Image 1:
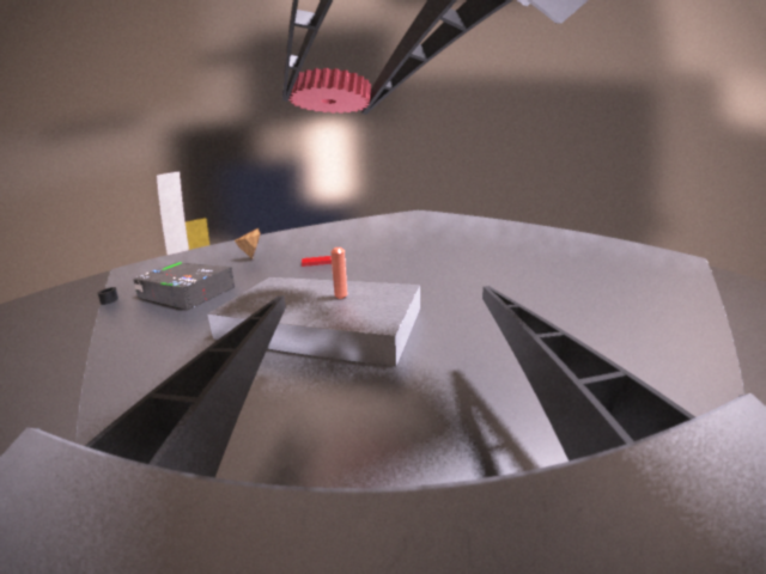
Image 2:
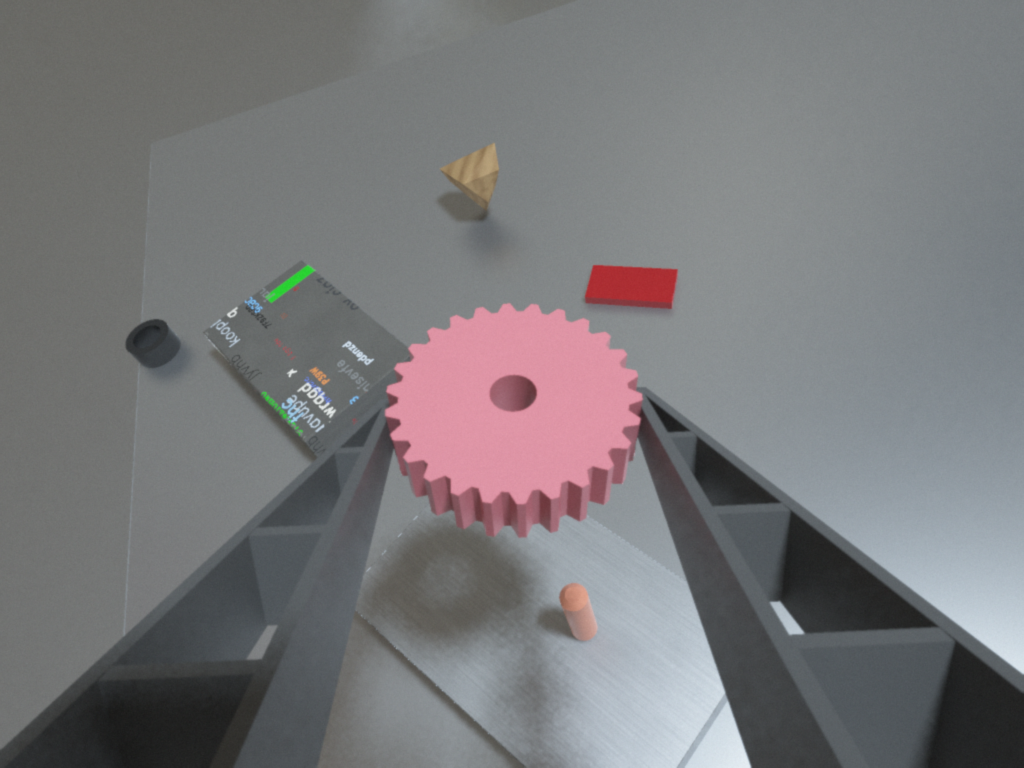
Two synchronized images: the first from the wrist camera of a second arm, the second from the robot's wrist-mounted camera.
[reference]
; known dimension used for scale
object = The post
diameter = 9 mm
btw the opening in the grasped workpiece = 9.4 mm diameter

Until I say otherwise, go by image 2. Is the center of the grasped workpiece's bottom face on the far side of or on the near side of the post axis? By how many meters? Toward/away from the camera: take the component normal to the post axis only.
0.0012 m to the far side

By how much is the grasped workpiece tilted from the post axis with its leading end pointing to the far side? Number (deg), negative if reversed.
-1

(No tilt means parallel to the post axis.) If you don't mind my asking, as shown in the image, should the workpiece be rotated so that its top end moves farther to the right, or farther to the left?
Its top end should move 10° farther to the left.

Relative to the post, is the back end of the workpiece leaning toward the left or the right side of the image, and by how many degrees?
Toward the right side, 10 degrees

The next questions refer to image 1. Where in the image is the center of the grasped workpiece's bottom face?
(328, 101)

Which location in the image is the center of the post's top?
(337, 248)

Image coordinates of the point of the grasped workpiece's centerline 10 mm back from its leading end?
(330, 87)

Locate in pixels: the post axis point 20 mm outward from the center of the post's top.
(335, 217)

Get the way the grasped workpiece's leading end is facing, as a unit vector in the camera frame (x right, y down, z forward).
[-0.08, 0.98, 0.20]

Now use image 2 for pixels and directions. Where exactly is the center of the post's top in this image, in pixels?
(572, 594)

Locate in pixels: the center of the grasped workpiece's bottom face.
(514, 429)

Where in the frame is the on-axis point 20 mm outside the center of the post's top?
(564, 570)

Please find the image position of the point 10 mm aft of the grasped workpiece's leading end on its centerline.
(513, 399)

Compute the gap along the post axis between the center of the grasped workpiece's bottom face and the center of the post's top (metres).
0.0942

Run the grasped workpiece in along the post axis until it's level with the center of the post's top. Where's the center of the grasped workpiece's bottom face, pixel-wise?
(571, 591)

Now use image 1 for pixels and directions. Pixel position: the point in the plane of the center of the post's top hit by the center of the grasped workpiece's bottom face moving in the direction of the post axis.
(336, 248)
